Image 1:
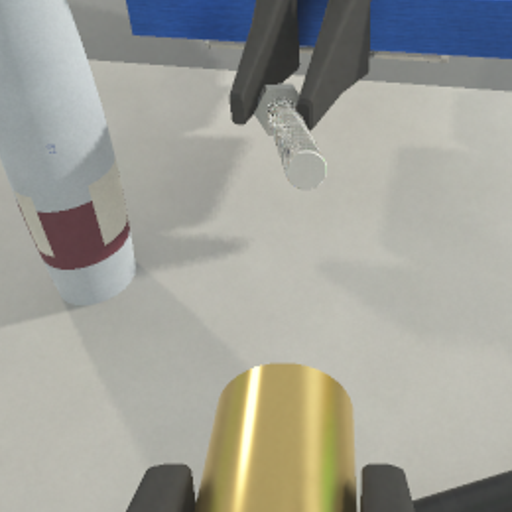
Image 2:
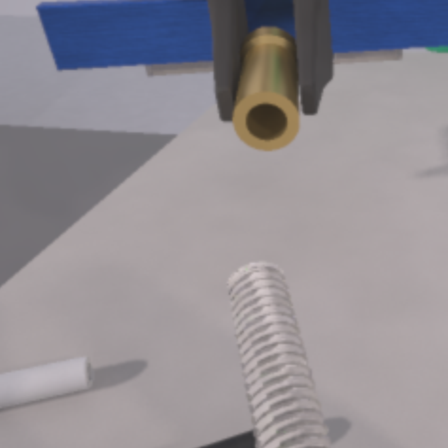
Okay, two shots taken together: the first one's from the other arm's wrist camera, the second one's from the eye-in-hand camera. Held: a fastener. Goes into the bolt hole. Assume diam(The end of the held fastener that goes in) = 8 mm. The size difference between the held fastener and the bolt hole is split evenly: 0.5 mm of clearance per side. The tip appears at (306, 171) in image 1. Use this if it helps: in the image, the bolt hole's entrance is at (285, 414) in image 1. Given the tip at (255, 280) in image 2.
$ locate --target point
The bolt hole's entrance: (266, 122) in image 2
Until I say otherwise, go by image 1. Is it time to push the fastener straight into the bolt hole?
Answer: No. Tilt the fastener's rear end 10° right and 10° to the near side, pivoting on its tip. Then push it straight in.
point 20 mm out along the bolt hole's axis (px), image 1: (296, 285)
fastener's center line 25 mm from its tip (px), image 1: (290, 133)
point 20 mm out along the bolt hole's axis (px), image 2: (263, 168)
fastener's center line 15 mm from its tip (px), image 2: (277, 372)
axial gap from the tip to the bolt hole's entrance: 51.1 mm
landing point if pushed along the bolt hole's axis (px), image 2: (266, 121)
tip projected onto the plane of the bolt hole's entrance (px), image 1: (285, 413)
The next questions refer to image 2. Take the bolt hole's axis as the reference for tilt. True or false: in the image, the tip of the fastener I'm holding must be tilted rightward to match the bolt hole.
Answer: True
